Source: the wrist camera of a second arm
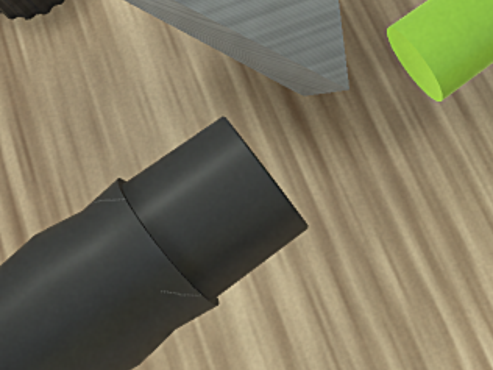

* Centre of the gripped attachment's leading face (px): (267, 171)
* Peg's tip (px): (414, 65)
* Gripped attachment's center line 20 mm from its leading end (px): (148, 257)
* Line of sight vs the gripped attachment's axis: 89°
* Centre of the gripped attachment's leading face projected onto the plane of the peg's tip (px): (415, 65)
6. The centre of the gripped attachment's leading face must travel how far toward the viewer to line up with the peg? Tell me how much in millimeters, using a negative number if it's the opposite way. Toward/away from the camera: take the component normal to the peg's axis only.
-0.5
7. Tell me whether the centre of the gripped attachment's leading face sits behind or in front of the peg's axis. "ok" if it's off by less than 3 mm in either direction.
ok
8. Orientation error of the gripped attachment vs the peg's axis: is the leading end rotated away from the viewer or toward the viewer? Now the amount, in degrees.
0°
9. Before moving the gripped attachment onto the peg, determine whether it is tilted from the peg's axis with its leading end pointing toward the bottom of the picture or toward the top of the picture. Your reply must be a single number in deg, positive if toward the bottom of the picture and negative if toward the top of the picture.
0
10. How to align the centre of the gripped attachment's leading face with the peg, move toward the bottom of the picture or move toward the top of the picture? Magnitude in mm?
0.1 mm up
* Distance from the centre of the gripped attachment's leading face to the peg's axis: 0.5 mm
